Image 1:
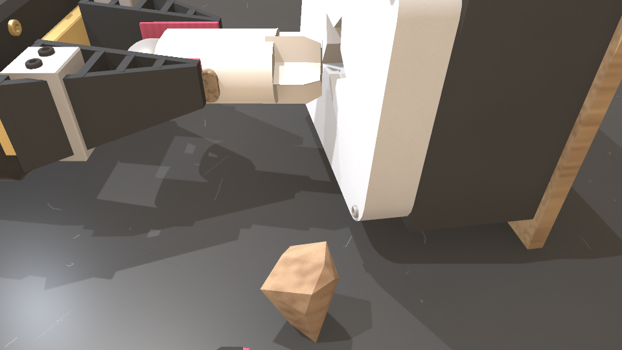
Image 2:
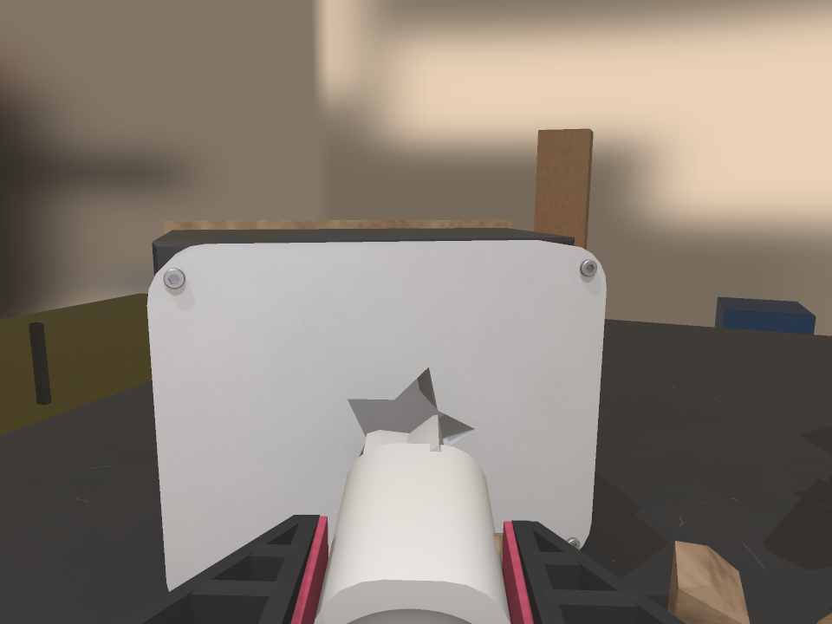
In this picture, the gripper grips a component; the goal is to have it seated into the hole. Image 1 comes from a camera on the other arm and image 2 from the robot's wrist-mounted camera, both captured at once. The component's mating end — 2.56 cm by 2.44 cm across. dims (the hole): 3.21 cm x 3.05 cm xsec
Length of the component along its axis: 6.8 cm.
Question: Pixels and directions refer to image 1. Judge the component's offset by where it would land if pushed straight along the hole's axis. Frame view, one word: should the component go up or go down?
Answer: up
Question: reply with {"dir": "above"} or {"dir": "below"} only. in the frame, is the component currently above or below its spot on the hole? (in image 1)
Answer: {"dir": "below"}
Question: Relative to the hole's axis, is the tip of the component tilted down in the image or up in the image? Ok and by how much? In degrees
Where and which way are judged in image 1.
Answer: Down, 2 degrees
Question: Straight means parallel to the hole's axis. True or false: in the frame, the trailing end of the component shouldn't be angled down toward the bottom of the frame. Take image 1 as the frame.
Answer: False
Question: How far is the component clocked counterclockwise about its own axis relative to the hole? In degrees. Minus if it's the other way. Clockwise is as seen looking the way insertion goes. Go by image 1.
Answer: 0
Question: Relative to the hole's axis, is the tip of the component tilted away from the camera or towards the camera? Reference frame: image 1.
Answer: Towards
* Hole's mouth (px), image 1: (333, 55)
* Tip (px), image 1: (321, 65)
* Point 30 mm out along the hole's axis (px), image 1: (247, 57)
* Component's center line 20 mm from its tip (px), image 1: (264, 65)
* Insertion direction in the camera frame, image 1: [0.97, -0.08, 0.21]
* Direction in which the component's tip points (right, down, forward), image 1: [1.00, 0.01, -0.07]
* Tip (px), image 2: (417, 455)
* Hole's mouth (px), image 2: (406, 435)
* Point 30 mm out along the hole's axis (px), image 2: (446, 494)
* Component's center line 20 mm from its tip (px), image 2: (415, 506)
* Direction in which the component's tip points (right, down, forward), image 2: [0.01, -0.28, 0.96]
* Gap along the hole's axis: 4.3 mm
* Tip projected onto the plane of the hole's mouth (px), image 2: (412, 448)
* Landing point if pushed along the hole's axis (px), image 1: (333, 65)
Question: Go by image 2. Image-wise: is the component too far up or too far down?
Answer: Too far down
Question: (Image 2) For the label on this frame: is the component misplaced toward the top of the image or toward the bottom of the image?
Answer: Bottom
